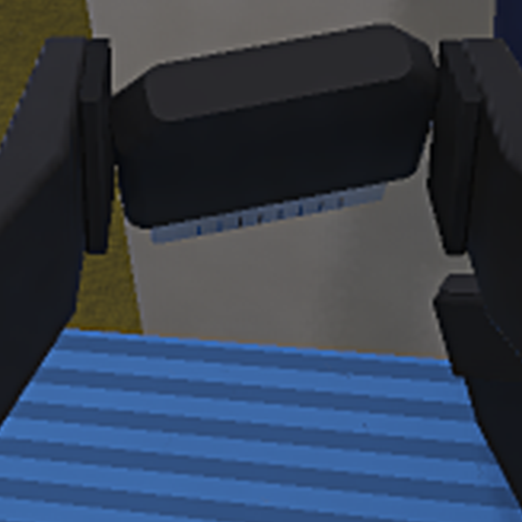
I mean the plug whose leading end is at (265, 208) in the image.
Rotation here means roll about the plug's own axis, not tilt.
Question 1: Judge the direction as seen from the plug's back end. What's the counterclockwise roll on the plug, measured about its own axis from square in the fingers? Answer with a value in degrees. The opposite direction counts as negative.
12

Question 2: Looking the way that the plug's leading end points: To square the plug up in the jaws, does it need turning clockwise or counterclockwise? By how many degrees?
Clockwise, 12 degrees

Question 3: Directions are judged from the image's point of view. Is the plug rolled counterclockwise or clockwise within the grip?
Counterclockwise

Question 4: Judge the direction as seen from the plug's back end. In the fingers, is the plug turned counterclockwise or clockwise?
Counterclockwise
